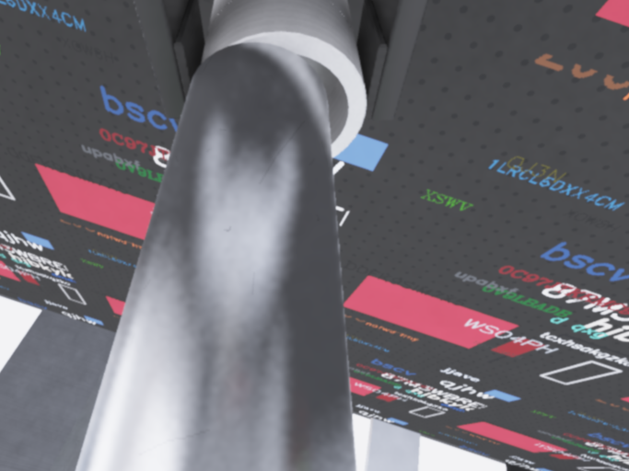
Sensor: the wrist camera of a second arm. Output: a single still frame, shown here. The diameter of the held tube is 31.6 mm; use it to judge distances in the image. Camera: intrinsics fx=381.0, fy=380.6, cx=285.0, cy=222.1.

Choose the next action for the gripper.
Swing the held tube's rear end 2.4 deg farther from the camera, pivoting on its tip. Move the held tube 5.2 mm right and 2.2 mm farther from the camera. Then push it straight in.

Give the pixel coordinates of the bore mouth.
(280, 115)

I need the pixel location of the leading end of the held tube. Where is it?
(258, 109)

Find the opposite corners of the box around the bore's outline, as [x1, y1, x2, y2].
[212, 53, 348, 162]

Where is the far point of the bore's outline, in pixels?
(278, 162)

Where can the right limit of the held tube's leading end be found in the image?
(327, 113)

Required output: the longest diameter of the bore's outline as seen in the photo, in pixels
136

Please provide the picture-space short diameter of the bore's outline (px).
109

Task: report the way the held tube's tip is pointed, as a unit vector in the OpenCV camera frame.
[0.02, -0.80, 0.61]

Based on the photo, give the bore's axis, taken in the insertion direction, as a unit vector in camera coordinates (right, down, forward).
[0.00, -0.82, 0.57]

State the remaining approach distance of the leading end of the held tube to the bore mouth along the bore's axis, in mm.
0.9 mm

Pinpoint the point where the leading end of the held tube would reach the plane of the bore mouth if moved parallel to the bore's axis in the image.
(258, 107)

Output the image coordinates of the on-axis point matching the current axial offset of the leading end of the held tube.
(280, 118)

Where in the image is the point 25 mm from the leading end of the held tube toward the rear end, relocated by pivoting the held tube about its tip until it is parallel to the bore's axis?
(254, 194)
